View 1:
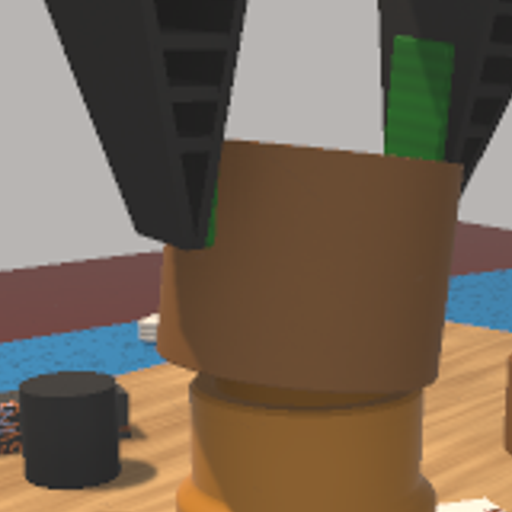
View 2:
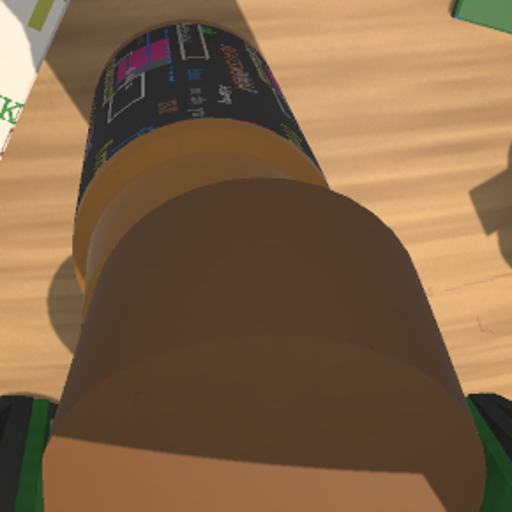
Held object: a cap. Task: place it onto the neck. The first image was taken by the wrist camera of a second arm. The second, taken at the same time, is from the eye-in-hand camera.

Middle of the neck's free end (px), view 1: (306, 379)
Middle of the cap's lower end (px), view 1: (296, 361)
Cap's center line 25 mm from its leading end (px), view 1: (315, 180)
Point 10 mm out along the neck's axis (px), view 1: (307, 309)
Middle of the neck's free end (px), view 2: (220, 324)
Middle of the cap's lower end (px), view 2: (258, 327)
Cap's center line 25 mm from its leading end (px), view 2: (262, 478)
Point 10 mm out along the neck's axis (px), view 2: (228, 376)
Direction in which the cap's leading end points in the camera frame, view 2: [0.05, -0.27, 0.96]
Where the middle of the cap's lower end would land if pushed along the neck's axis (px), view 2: (254, 310)
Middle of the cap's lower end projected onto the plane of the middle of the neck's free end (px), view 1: (296, 386)

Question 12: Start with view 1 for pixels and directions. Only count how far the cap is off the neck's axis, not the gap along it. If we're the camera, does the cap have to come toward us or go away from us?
away from us

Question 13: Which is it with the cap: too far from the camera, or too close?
Too close to the camera, 4.2 mm.

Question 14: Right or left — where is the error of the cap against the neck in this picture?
Left

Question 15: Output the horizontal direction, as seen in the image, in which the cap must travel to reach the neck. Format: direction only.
right

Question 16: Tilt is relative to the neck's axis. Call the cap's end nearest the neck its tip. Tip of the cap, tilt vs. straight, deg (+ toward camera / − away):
4°

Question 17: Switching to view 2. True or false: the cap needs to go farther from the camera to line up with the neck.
True

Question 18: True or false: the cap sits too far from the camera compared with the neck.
False

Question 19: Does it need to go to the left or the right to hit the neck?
left
